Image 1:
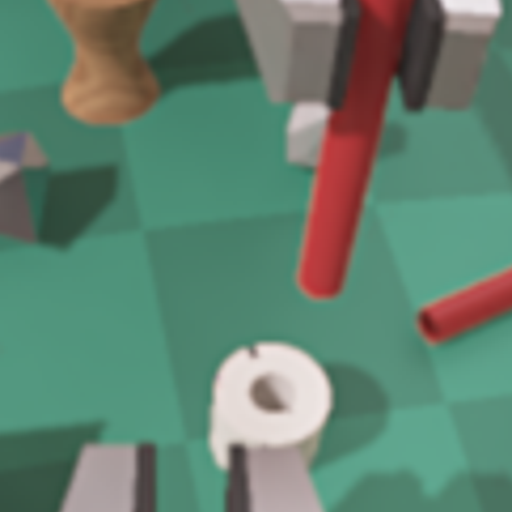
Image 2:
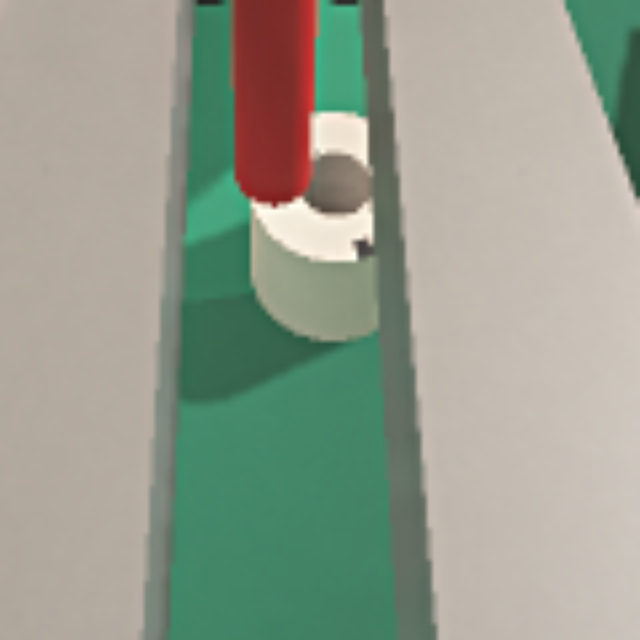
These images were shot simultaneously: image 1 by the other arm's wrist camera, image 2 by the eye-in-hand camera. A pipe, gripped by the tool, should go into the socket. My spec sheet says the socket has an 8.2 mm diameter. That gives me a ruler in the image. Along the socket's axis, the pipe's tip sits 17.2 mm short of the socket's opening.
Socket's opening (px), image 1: [272, 392]
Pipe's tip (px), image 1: [321, 280]
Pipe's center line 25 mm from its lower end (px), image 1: [344, 171]
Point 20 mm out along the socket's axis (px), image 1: [284, 323]
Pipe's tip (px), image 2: [273, 173]
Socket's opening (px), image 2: [335, 183]
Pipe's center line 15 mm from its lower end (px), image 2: [273, 78]
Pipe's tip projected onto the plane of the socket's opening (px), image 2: [271, 268]
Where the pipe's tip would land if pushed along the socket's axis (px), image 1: [308, 341]

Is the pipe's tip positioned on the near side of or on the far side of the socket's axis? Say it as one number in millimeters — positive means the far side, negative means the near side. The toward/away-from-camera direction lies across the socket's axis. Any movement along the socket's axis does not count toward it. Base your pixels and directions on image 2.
-10.6

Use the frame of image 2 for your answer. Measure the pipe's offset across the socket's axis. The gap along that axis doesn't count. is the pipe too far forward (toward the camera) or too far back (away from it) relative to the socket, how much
too far forward, 10.6 mm

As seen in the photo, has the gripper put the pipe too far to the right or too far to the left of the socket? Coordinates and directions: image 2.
It has put it too far to the left.

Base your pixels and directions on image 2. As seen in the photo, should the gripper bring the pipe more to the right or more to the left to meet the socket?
It should bring it more to the right.

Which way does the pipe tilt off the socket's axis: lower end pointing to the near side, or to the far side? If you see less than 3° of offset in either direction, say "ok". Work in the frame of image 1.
ok

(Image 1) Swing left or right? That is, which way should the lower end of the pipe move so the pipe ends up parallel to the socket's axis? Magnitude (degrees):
0°

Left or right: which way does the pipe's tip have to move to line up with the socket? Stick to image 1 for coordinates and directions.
Left

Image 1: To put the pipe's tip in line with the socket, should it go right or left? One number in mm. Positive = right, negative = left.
-4.3
